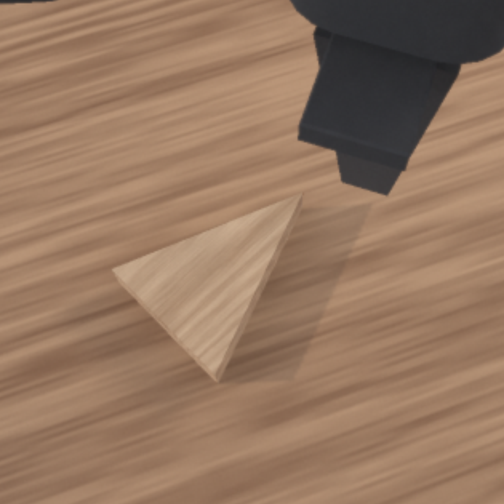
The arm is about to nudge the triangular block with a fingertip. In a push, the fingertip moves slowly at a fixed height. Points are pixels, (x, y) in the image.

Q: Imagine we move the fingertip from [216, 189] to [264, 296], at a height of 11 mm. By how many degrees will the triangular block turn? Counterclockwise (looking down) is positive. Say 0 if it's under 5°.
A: -53
